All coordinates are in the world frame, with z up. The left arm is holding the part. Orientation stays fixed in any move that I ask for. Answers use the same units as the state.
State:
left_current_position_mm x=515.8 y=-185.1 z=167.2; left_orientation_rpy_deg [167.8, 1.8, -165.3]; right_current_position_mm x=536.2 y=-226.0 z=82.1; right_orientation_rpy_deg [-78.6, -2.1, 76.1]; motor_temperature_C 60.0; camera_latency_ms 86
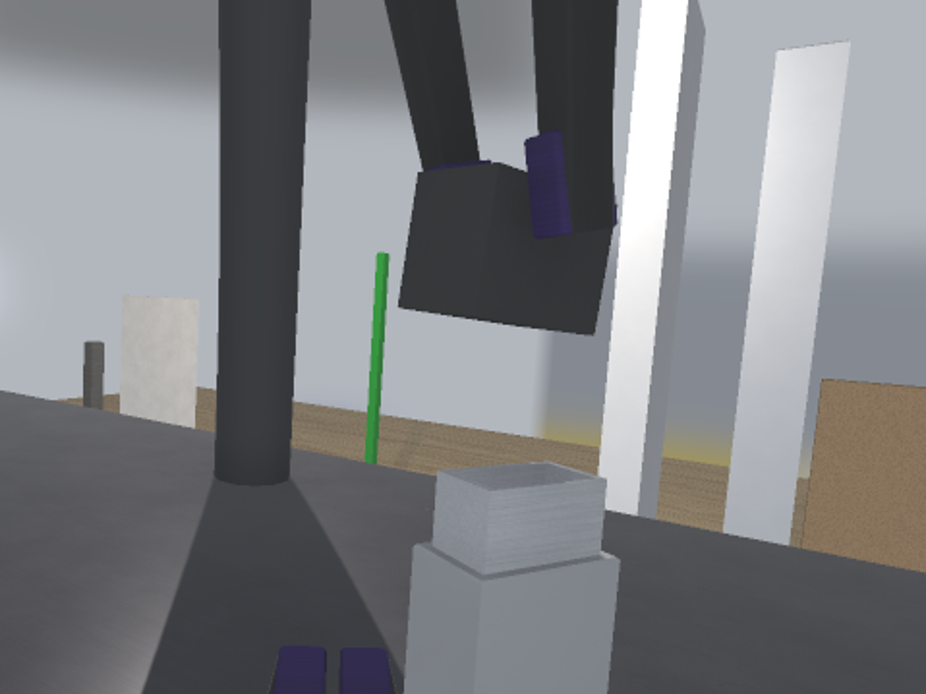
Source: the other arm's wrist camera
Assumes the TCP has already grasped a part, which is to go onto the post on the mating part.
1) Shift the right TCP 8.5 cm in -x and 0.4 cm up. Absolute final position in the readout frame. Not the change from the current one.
x=451.2 y=-226.0 z=86.1
